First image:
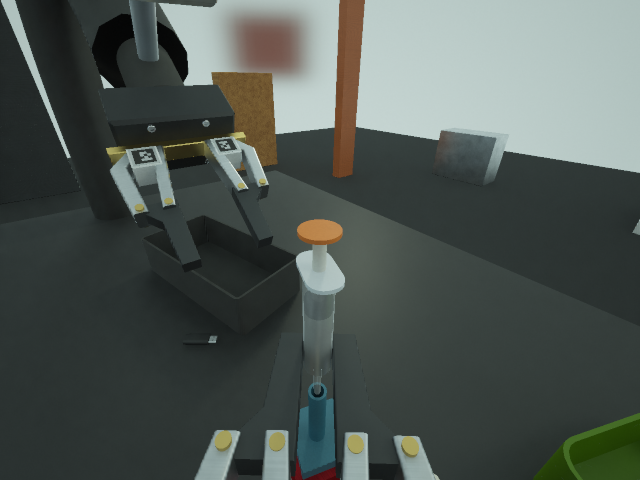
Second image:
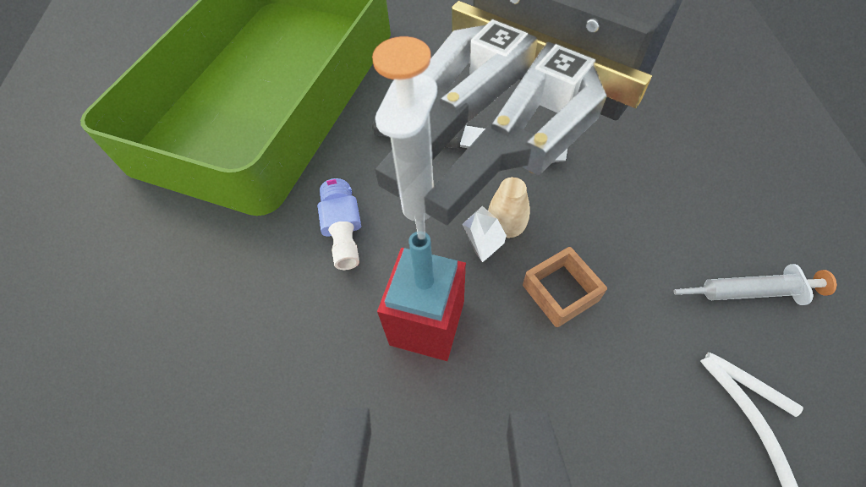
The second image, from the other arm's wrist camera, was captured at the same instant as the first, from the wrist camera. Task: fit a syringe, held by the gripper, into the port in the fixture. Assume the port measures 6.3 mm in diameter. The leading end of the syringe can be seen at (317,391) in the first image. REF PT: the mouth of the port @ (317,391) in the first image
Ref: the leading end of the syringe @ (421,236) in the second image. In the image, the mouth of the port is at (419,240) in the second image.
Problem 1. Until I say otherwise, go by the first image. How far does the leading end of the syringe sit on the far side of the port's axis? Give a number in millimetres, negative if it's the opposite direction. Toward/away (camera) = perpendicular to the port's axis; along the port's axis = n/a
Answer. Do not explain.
-1.3
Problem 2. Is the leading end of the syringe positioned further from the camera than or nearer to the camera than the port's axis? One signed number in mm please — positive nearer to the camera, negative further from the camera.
1.3
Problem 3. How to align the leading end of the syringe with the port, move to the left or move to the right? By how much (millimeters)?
Right, 0.2 mm
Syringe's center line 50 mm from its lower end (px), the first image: (318,310)
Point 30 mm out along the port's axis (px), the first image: (318,347)
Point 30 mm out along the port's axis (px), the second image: (414,195)
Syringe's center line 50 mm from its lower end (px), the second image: (412,150)
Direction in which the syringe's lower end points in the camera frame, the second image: [0.04, 0.51, 0.86]
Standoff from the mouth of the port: 1.8 mm
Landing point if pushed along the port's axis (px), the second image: (421,238)
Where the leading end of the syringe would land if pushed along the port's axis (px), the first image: (317,393)
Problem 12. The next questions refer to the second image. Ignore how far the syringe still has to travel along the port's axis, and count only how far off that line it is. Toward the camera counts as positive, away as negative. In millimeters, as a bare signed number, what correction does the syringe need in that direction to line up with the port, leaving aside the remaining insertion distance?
0.8
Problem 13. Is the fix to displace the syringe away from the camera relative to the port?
No
